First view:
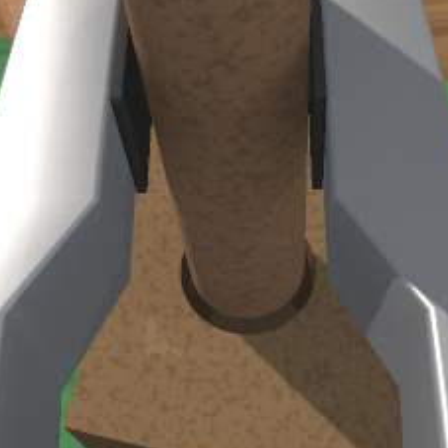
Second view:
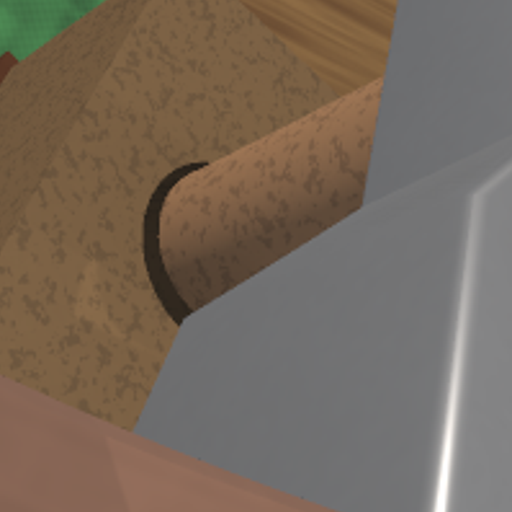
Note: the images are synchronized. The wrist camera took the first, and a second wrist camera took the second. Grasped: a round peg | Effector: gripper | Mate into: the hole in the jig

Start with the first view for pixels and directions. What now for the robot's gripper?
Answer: It's lined up and straight, so guide it straight in.
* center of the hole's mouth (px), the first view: (247, 270)
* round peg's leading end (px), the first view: (247, 264)
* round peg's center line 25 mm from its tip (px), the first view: (236, 170)
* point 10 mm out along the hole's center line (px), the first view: (244, 238)
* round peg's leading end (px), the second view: (227, 249)
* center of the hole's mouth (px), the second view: (225, 257)
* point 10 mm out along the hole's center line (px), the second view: (302, 225)
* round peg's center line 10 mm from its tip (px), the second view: (304, 217)
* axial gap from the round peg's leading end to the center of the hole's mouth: 0.2 mm
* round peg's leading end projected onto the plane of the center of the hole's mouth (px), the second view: (226, 250)
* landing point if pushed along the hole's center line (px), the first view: (247, 265)

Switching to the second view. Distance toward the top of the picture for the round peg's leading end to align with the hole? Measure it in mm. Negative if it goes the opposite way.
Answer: -0.6

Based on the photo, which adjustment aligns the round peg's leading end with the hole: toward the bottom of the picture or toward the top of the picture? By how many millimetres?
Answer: down, 0.6 mm

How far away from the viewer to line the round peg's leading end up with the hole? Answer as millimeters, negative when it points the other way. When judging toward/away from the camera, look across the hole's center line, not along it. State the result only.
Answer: -0.4
